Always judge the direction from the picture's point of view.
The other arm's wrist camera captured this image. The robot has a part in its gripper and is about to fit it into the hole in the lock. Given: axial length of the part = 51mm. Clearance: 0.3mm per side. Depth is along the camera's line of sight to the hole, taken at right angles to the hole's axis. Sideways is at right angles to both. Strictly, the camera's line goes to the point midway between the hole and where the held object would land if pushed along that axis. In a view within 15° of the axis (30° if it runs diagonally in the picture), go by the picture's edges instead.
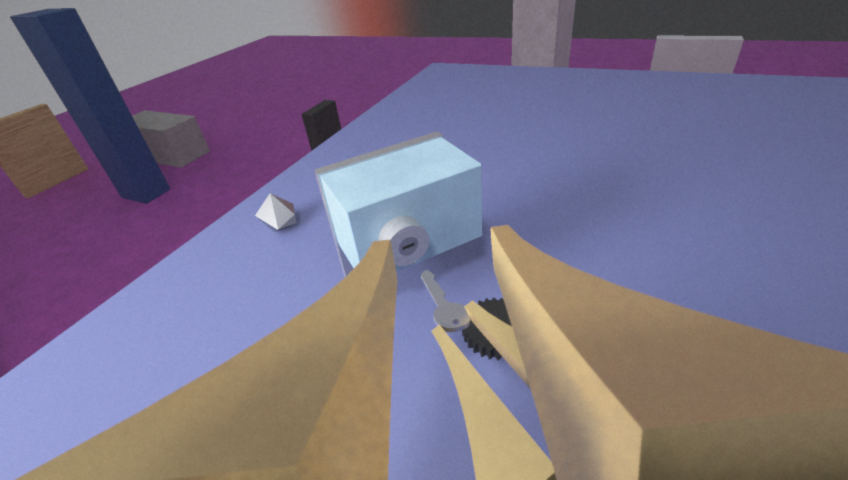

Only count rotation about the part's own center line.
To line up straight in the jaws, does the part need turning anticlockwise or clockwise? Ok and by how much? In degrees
22 deg anticlockwise

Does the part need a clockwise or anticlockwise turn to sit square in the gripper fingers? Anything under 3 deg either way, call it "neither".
anticlockwise
